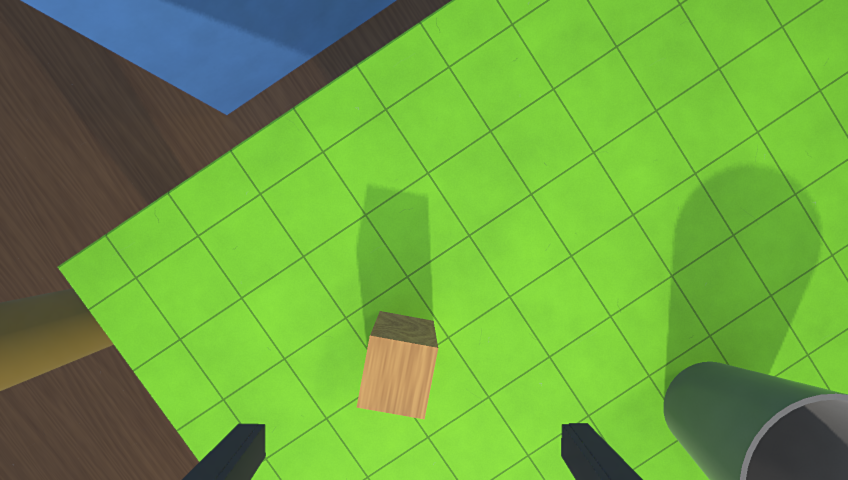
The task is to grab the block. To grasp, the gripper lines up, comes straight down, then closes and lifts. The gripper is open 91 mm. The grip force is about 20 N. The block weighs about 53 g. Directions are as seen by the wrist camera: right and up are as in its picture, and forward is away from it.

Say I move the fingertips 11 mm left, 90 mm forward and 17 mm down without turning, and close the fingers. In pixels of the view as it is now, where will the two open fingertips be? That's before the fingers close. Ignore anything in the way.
[311, 387] and [482, 387]

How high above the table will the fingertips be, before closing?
61 mm

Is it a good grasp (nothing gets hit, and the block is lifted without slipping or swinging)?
No.
